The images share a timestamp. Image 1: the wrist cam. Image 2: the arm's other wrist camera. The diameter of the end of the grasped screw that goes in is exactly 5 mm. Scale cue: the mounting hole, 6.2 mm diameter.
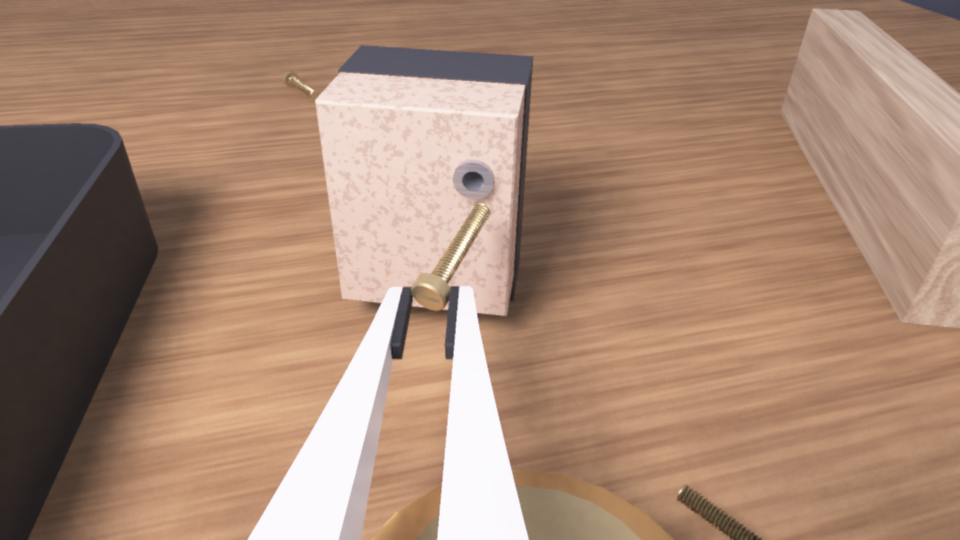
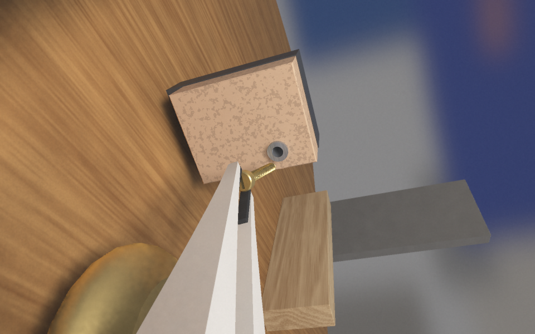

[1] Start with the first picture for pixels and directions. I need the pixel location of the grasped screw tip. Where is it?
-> (482, 209)
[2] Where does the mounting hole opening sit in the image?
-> (473, 181)
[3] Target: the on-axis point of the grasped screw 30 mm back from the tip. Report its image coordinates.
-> (433, 289)
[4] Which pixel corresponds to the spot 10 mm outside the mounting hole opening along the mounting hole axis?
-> (467, 199)
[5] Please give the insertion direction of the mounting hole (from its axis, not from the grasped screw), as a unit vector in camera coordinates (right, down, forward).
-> [0.14, -0.58, 0.80]
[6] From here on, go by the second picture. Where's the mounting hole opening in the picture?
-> (277, 152)
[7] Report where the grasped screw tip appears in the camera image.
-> (271, 167)
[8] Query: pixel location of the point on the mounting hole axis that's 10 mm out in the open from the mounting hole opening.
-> (275, 159)
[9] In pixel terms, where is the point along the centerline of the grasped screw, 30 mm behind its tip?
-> (245, 180)
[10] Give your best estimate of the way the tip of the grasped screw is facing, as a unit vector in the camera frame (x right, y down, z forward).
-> [0.41, -0.20, 0.89]
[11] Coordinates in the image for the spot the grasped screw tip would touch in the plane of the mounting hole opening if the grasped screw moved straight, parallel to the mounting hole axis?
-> (274, 159)
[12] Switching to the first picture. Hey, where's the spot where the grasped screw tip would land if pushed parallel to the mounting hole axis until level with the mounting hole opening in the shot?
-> (487, 192)
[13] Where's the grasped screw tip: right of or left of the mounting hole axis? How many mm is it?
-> right, 5 mm
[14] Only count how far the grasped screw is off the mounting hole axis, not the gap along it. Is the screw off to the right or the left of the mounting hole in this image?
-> The right
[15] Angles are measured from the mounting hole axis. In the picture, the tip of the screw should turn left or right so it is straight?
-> left
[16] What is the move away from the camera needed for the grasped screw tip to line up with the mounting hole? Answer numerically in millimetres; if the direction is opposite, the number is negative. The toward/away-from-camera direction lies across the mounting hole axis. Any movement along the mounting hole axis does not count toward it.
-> -2
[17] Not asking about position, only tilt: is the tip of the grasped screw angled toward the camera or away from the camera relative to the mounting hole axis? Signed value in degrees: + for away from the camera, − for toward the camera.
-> -16
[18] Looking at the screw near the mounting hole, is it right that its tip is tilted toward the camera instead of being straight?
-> Yes
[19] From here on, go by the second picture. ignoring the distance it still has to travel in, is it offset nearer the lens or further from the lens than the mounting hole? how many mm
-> further from the lens, 5 mm
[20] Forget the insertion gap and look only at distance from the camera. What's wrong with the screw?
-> Too far from the camera.
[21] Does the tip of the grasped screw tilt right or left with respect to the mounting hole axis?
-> right
